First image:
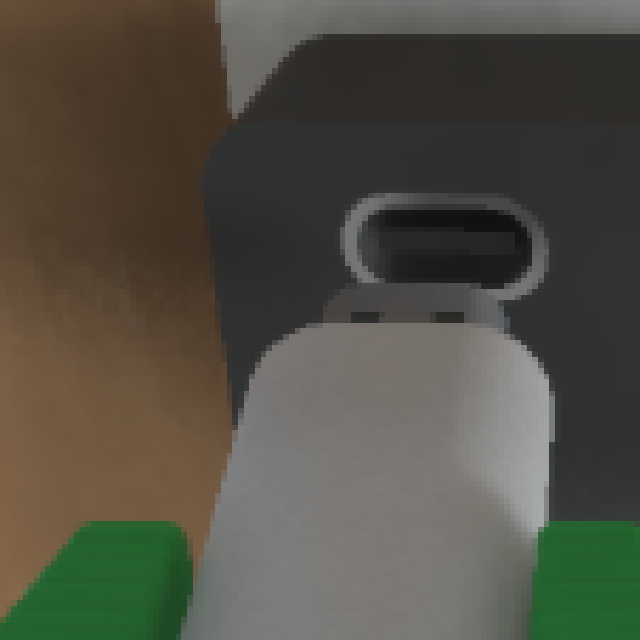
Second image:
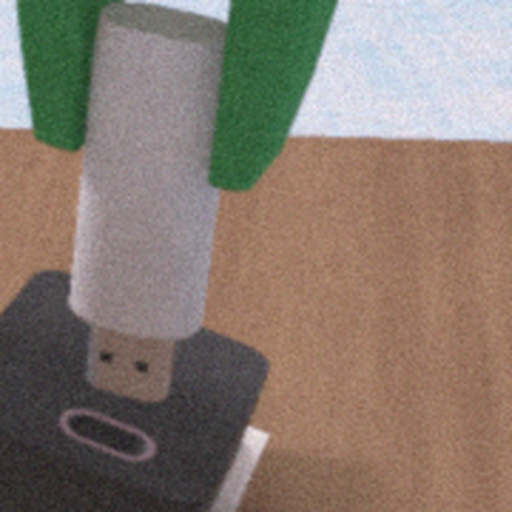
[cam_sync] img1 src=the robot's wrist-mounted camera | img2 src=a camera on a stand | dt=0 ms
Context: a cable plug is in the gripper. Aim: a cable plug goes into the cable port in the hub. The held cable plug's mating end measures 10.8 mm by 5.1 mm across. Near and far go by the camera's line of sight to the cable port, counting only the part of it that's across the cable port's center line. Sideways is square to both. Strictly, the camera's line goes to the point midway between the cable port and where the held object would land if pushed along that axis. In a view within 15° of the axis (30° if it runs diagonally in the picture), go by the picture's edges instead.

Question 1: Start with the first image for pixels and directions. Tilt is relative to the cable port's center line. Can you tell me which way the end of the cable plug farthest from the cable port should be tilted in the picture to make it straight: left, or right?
Left
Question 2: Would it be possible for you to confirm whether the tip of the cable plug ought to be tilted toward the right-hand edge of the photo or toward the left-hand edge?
It ought to be tilted toward the right-hand edge.
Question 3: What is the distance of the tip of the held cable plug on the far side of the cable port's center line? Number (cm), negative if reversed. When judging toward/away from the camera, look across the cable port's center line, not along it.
0.1
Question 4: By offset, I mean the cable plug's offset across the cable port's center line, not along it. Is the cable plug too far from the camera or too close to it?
Too far from the camera, by 1 mm.
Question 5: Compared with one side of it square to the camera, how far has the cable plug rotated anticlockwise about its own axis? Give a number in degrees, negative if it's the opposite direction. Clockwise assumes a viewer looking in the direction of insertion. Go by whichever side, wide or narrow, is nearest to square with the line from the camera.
10
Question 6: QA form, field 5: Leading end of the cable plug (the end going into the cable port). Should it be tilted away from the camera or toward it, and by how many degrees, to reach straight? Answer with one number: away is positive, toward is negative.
-6°
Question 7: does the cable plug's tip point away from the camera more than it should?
yes
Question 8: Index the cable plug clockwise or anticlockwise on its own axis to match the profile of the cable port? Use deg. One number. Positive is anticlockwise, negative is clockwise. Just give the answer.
4
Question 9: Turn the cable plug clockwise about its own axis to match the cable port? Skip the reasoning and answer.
No
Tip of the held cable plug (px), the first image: (414, 320)
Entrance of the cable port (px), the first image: (444, 247)
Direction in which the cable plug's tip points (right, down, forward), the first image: [-0.01, -0.37, 0.93]
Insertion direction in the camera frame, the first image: [0.17, -0.38, 0.91]
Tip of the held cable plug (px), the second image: (127, 386)
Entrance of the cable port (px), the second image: (107, 434)
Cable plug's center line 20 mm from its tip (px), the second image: (143, 247)
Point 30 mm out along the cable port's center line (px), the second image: (173, 238)
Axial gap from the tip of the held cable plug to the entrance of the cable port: 0.7 cm
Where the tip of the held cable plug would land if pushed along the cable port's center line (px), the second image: (112, 429)
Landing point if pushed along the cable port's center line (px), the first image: (443, 269)
